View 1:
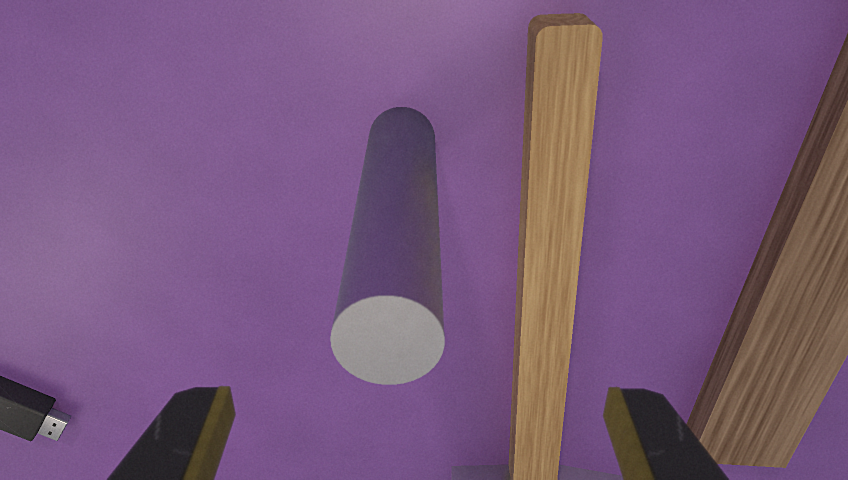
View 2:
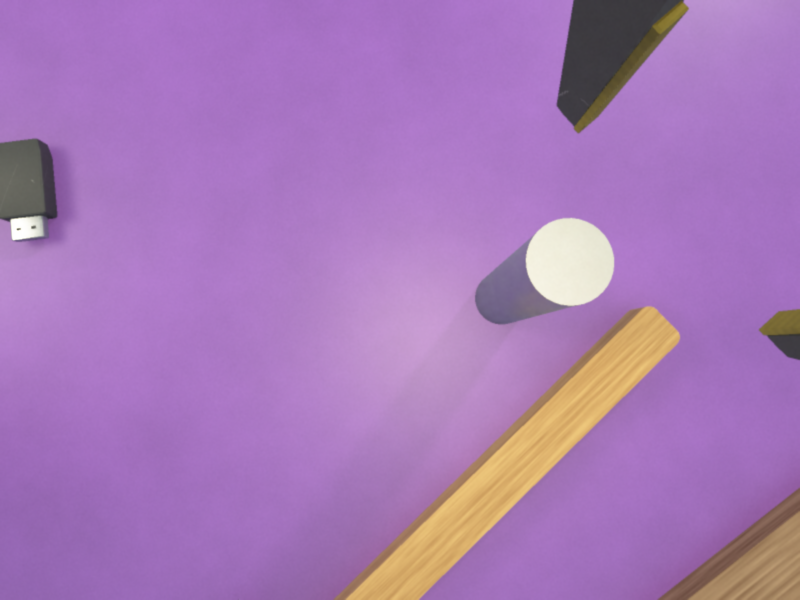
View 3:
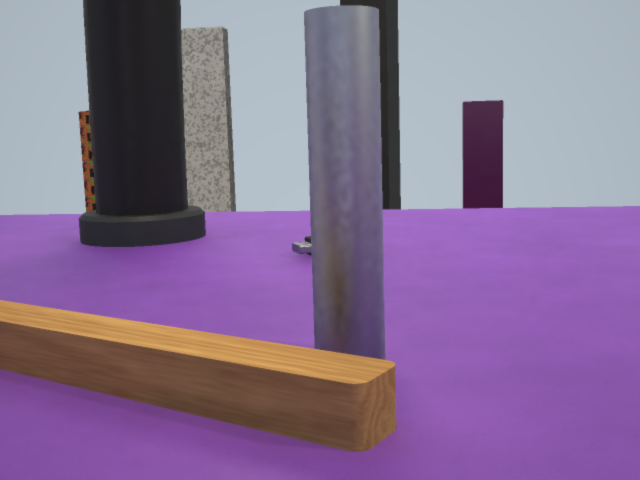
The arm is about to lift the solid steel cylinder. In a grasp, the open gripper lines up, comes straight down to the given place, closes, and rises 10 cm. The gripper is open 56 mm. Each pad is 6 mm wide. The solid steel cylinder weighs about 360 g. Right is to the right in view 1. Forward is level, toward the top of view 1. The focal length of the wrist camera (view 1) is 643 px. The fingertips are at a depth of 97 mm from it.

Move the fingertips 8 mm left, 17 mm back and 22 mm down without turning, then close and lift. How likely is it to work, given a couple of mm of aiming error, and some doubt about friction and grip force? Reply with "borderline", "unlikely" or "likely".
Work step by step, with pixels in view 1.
Open fingertips: (234, 383) and (524, 384)
Their height above the table: 119 mm
Way in: clear.
Between the pads: nothing. They close 9 mm short of it.
Answer: unlikely

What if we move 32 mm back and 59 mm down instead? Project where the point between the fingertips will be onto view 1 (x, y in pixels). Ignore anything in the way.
(419, 323)

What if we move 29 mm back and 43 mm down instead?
(420, 357)

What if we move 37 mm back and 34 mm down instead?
(420, 409)
